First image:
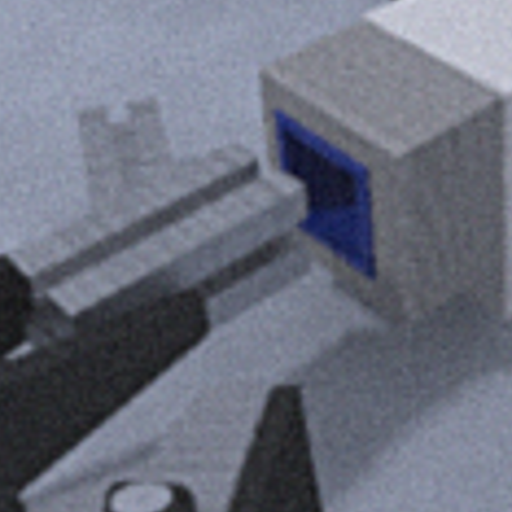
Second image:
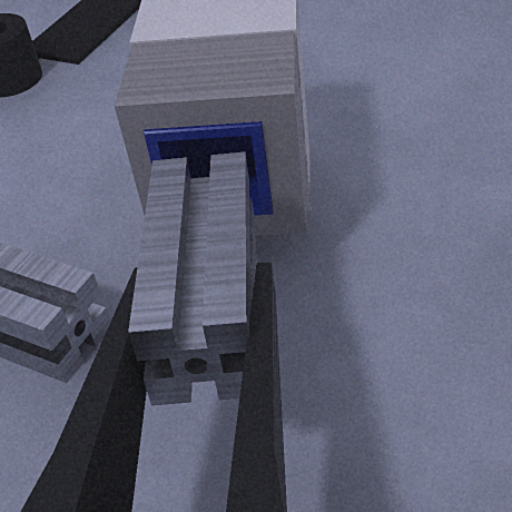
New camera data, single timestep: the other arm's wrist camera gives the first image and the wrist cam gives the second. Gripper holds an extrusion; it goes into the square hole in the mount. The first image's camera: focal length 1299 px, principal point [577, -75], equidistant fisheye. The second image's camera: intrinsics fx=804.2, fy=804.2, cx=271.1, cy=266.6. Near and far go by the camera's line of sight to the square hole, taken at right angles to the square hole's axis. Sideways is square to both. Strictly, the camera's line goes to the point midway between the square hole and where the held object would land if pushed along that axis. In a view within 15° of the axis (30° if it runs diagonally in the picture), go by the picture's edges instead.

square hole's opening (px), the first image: [321, 196]
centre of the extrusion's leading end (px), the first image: [271, 206]
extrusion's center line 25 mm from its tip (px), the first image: [165, 265]
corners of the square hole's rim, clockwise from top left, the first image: [282, 127], [355, 176], [362, 265], [291, 214]
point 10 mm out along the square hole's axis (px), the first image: [281, 219]
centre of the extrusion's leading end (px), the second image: [205, 193]
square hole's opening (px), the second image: [210, 175]
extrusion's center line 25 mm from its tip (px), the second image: [201, 269]
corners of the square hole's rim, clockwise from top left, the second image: [157, 141], [250, 135], [260, 207], [174, 213]
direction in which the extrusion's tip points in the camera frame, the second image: [-0.03, -0.67, 0.74]
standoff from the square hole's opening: 12 mm
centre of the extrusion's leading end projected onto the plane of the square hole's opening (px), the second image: [209, 159]
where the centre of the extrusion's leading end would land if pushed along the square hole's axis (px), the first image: [321, 178]
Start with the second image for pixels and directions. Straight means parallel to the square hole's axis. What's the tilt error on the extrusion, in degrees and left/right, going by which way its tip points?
2° left
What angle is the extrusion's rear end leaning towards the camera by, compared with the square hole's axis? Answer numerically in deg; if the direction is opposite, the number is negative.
3
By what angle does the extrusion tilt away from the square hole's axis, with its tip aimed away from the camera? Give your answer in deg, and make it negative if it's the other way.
3
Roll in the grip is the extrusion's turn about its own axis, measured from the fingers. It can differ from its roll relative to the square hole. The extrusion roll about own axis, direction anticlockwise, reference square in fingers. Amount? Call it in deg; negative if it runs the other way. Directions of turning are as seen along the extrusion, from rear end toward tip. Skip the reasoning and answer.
0
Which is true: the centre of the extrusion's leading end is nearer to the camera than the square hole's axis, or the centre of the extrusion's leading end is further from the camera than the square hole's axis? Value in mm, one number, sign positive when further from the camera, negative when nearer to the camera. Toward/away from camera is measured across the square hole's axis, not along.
-5
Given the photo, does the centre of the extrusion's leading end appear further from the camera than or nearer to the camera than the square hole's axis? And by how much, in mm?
5 mm nearer
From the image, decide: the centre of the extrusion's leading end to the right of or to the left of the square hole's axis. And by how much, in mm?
1 mm left
